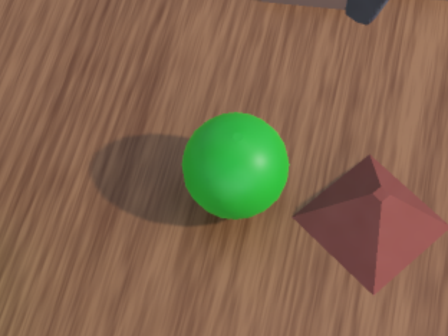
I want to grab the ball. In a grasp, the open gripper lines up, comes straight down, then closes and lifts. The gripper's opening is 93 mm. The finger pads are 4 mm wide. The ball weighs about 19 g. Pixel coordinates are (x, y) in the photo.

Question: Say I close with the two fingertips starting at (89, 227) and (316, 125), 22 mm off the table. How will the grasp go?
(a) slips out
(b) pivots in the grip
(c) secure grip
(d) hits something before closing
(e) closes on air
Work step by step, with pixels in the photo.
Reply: Way in: clear.
The fingers overlap it by 17 mm from their tips.
Width at the pads: 37 mm
Once gripped, the pads press on it about 10° from head-on.
Weight: about 19 g
Center of mass: (235, 166), 0 mm horizontally from the middle of where it's gripped
The pads can hold that.
Answer: c
